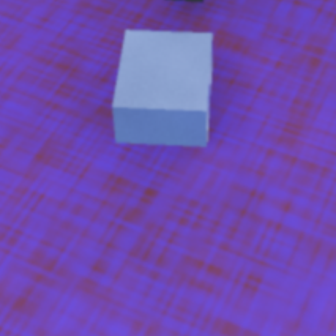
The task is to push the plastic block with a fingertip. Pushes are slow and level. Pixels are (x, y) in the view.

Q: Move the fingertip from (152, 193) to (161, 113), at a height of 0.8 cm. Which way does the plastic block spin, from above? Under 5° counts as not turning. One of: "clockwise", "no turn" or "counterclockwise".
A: no turn
